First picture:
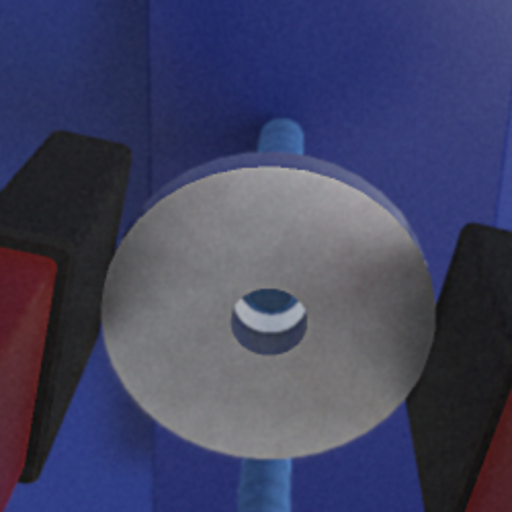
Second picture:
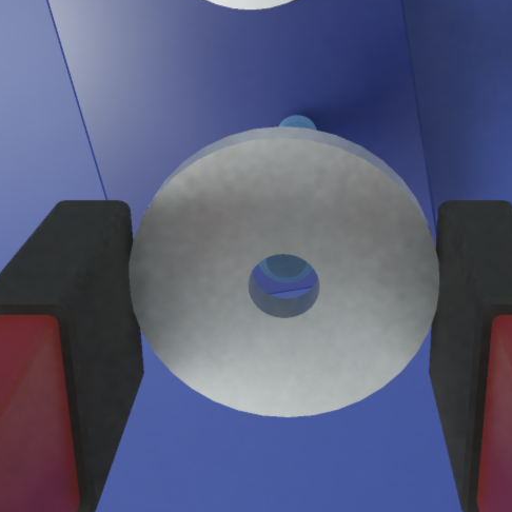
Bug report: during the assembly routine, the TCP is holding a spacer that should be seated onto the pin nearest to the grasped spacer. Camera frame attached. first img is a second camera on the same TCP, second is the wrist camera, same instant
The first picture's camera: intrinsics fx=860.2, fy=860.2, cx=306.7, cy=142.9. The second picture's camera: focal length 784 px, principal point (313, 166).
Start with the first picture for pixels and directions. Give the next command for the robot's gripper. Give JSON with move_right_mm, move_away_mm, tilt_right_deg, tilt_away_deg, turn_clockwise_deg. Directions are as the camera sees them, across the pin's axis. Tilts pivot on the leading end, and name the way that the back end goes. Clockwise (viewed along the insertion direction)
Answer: {"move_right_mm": 0.0, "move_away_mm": 0.1, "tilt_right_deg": 0, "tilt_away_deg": 0, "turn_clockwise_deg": 0}

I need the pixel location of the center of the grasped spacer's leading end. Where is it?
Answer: (270, 300)

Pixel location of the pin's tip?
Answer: (270, 292)

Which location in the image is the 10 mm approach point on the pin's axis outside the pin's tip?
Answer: (267, 342)

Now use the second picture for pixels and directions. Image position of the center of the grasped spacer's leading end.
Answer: (285, 268)

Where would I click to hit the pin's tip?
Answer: (286, 260)

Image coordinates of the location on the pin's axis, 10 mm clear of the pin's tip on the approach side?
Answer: (282, 302)

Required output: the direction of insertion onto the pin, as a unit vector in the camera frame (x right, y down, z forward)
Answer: [0.00, -0.33, 0.94]

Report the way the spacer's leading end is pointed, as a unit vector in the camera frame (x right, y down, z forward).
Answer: [0.01, -0.33, 0.94]

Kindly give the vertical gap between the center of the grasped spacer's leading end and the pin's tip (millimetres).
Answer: 2 mm

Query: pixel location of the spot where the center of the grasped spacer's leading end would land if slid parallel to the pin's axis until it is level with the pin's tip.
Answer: (286, 260)

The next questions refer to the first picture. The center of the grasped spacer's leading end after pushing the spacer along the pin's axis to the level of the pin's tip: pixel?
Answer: (270, 291)

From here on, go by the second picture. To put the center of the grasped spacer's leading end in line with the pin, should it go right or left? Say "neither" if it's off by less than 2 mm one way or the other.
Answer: neither
